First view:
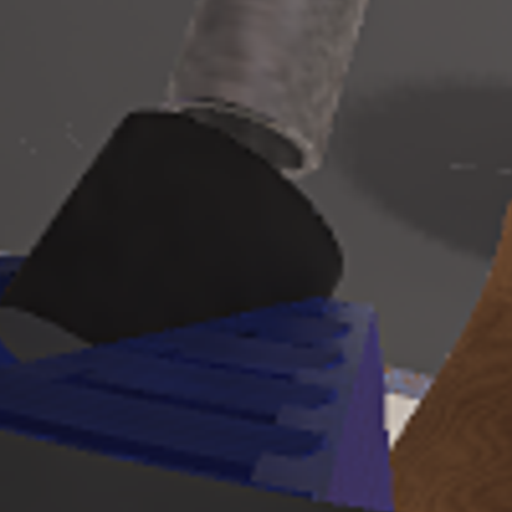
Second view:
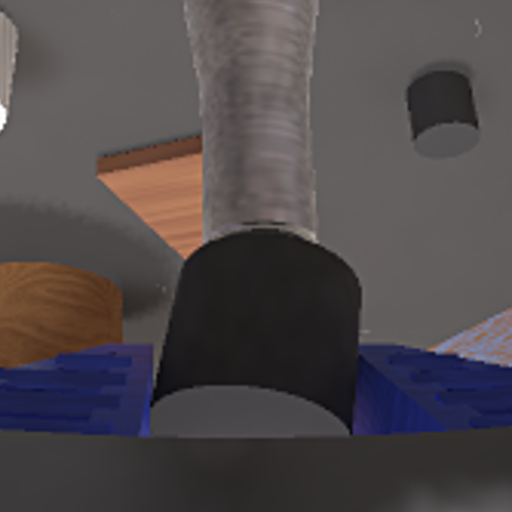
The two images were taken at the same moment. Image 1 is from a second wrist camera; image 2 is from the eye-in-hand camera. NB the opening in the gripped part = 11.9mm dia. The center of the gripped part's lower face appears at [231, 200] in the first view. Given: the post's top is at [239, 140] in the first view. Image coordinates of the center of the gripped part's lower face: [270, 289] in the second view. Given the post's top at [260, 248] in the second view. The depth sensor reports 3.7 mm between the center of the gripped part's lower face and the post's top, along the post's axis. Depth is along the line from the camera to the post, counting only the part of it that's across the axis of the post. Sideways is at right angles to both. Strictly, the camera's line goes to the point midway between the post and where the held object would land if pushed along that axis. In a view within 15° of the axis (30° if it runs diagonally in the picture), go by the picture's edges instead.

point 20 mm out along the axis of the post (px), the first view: [153, 474]
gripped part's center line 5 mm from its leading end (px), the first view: [187, 268]
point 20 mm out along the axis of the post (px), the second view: [265, 481]
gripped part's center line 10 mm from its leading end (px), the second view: [255, 392]
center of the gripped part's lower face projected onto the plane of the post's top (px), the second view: [268, 248]
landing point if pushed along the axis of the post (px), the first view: [248, 141]
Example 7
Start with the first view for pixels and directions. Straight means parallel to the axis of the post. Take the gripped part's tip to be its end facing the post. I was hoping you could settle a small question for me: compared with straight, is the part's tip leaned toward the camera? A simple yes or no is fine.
No
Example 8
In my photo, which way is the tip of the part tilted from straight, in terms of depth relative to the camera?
Away from the camera
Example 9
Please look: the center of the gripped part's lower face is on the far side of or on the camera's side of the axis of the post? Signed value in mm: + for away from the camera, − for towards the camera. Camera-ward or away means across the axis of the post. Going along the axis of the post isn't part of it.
-0.5
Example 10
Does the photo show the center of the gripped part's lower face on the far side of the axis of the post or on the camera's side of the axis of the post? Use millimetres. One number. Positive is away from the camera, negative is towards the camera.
-0.5
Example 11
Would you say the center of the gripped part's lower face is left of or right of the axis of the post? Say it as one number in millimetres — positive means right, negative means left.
0.5
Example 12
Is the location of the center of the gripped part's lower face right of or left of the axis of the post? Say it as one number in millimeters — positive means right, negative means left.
0.5
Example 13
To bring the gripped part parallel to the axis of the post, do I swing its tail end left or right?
right
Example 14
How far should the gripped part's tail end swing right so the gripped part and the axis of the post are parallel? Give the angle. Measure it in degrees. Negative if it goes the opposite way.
16
